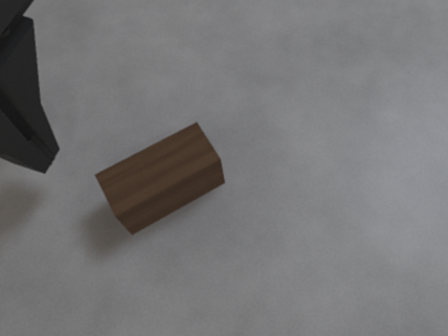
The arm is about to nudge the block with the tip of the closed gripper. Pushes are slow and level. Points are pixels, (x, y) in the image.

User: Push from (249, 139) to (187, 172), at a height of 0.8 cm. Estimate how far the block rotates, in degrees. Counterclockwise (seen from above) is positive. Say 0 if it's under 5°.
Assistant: 0

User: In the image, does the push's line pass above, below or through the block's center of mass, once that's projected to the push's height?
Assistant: Through it

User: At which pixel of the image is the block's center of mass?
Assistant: (164, 179)

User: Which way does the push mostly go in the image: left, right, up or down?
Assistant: left
